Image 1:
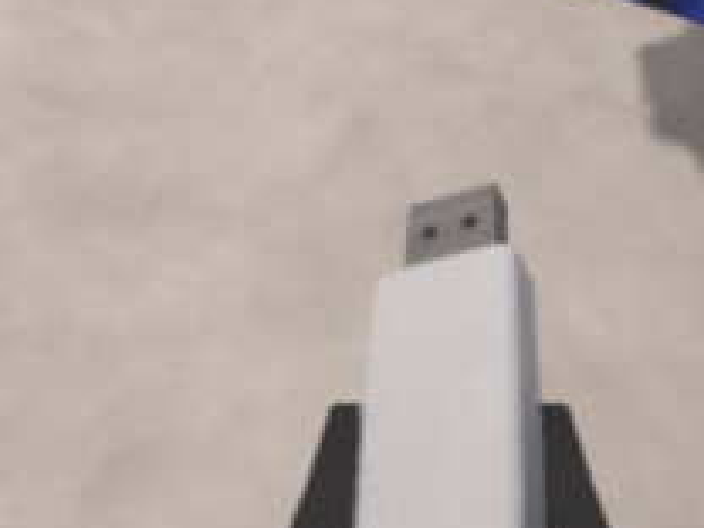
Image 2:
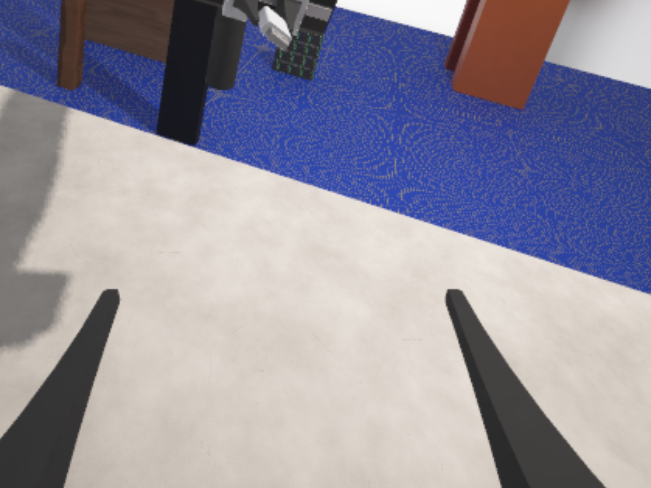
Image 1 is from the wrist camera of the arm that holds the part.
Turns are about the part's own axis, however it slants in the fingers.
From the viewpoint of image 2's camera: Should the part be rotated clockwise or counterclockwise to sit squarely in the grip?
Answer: counterclockwise
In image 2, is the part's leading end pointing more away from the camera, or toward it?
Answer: toward
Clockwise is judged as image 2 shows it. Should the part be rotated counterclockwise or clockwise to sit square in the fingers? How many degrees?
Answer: counterclockwise, 23 degrees
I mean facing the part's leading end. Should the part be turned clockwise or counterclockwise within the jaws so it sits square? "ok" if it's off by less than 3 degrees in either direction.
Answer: counterclockwise
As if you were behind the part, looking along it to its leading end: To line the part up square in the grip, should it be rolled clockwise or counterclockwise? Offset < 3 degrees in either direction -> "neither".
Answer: clockwise
